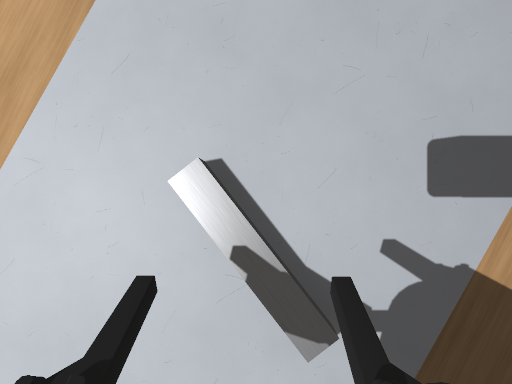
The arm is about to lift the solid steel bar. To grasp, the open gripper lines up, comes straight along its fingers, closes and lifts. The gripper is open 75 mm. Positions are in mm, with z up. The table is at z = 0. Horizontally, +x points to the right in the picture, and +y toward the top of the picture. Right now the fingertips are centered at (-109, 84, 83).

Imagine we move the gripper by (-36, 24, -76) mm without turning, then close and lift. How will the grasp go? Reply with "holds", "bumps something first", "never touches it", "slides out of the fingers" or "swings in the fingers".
bumps something first

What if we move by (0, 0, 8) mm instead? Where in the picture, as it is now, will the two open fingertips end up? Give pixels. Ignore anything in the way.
(149, 289) and (334, 290)

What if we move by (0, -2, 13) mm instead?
(144, 297) and (338, 299)

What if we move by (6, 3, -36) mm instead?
(189, 260) and (327, 261)

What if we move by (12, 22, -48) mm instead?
(205, 224) and (334, 224)

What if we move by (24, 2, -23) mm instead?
(220, 266) and (370, 267)

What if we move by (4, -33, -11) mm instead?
(171, 350) and (334, 352)

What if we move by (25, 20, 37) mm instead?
(195, 254) and (440, 255)

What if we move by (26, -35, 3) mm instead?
(213, 370) and (395, 373)
